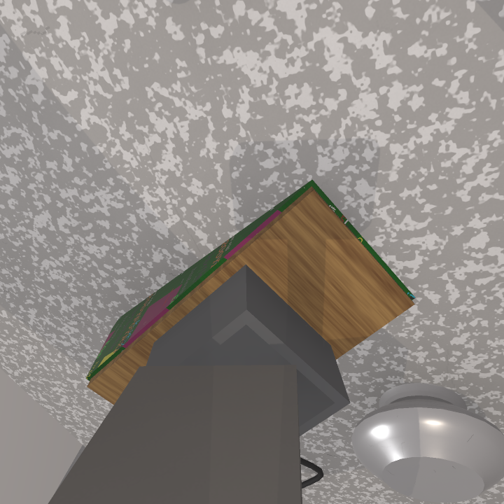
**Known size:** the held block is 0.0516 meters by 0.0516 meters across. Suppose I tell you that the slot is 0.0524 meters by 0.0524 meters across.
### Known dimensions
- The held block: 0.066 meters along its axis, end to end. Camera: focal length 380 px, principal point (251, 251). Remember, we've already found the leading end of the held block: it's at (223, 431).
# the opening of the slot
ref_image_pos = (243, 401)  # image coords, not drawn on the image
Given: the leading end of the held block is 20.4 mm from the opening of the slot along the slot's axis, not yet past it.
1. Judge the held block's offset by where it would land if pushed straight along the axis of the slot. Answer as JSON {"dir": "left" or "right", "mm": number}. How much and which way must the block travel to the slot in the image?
{"dir": "right", "mm": 7.0}
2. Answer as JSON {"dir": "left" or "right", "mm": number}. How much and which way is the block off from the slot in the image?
{"dir": "left", "mm": 7.0}
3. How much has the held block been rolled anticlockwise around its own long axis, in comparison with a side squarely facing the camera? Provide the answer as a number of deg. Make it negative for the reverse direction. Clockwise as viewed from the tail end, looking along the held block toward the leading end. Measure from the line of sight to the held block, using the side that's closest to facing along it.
16
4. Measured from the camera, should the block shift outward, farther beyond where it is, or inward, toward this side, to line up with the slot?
Outward
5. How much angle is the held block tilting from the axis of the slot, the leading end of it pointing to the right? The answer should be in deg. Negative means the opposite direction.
7
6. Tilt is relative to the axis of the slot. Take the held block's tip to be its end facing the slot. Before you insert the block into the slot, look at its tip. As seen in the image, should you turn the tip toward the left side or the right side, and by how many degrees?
The left side, 7 degrees
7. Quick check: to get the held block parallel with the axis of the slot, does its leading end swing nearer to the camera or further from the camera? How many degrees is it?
Nearer, 8°
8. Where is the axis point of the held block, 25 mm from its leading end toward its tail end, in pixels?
(208, 496)
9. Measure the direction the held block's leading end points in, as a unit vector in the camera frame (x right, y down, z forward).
[0.09, -0.28, 0.96]
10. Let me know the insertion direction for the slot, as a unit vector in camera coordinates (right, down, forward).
[-0.02, -0.40, 0.91]
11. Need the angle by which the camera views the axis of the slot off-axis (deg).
45°
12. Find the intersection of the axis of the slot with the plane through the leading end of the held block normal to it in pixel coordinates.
(243, 446)
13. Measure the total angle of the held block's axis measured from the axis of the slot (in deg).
10°
